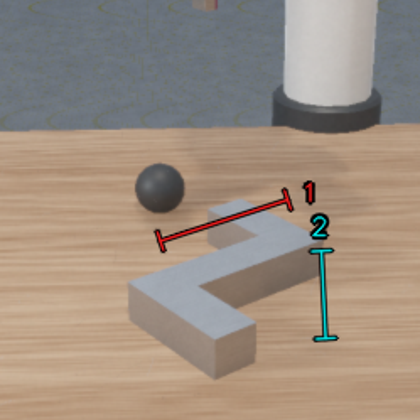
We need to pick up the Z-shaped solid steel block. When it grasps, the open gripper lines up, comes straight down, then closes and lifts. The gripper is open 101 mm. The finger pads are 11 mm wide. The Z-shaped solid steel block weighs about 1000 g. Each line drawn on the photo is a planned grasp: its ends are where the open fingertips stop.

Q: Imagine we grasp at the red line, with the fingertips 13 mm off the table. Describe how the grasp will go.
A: It swings in the fingers, since they grip too far from its center of mass.
